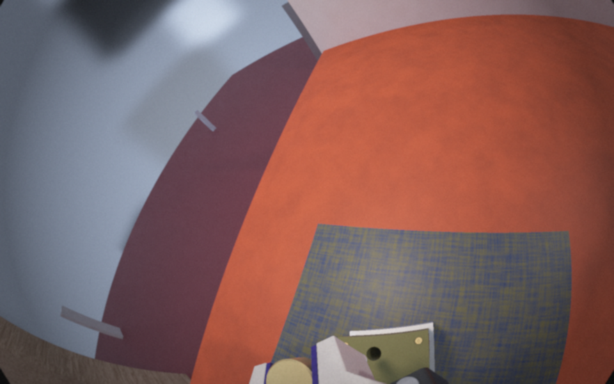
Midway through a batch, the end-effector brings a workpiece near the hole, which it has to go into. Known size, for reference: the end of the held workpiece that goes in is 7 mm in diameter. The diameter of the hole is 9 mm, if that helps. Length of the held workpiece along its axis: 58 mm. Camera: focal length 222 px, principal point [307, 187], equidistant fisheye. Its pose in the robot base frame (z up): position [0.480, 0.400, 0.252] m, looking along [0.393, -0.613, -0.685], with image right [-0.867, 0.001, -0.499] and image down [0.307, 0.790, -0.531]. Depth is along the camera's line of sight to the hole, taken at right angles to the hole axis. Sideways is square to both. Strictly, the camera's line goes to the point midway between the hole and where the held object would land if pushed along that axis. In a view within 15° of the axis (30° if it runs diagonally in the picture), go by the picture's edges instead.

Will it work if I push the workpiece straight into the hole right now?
Yes. It's lined up and straight, so guide it straight in.
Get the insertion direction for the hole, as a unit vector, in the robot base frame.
[0.00, 0.00, -1.00]
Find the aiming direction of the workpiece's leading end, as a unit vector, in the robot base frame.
[0.00, 0.00, -1.00]
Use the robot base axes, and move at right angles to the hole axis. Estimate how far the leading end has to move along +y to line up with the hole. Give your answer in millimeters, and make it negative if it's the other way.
0
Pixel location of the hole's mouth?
[373, 353]
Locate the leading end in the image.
[359, 360]
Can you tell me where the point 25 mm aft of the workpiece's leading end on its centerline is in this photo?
[339, 369]
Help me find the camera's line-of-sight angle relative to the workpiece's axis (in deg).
19
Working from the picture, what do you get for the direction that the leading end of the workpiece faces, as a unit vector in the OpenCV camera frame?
[0.50, 0.53, 0.68]
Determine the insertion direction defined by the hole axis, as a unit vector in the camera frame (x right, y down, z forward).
[0.50, 0.53, 0.68]
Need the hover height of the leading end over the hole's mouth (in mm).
27
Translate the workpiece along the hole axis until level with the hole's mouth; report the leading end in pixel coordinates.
[373, 353]
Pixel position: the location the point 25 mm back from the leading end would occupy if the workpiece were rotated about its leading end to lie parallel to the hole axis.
[339, 369]
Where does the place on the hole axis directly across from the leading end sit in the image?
[359, 360]
